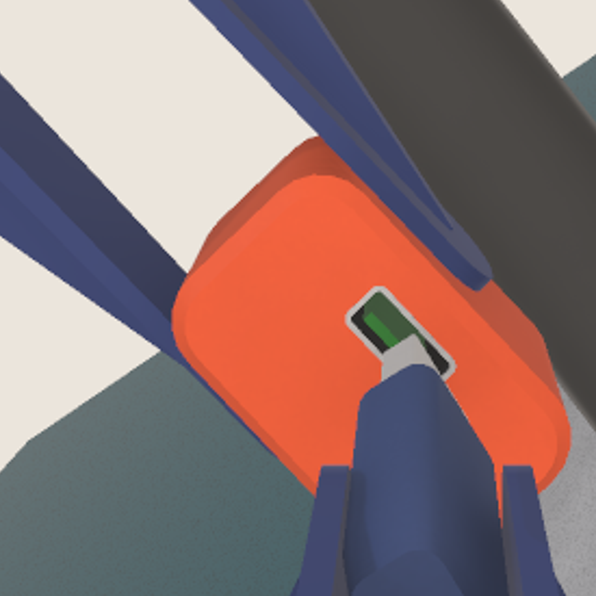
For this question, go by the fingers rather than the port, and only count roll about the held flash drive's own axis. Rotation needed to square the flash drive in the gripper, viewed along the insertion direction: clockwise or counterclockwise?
Clockwise

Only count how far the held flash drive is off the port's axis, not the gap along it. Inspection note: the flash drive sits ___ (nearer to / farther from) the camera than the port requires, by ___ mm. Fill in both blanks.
Farther from, 3.7 mm

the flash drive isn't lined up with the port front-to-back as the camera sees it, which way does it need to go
forward, toward the camera

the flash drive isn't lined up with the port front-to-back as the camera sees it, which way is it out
back, away from the camera

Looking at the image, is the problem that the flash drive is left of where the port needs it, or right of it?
It's right of it.

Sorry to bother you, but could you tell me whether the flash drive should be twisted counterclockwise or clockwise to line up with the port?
Counterclockwise
